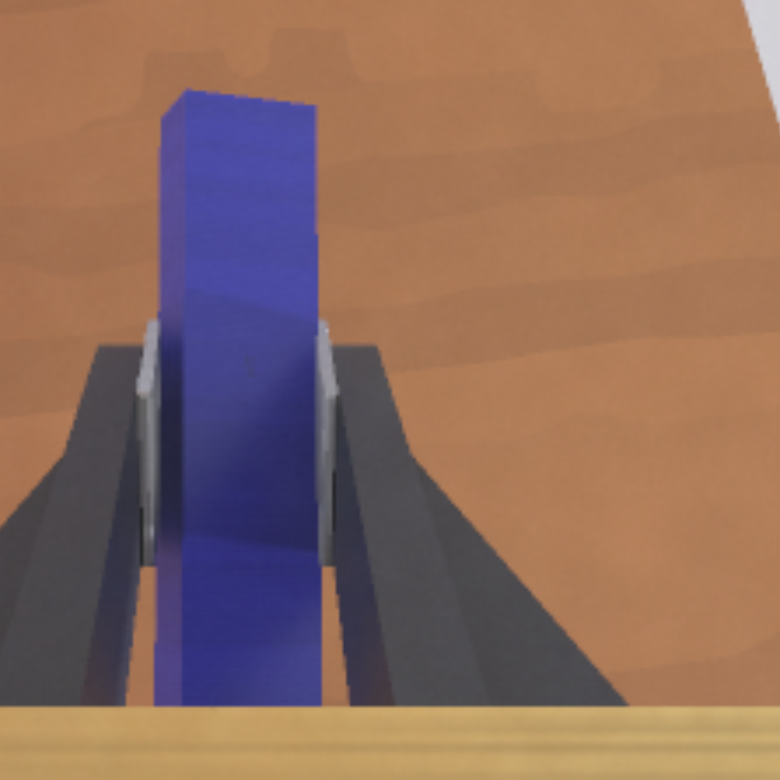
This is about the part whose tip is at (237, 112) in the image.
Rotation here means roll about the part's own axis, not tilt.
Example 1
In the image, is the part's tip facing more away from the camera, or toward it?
away
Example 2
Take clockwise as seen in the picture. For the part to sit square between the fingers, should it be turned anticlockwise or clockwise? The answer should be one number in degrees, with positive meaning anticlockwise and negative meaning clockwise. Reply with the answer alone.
19
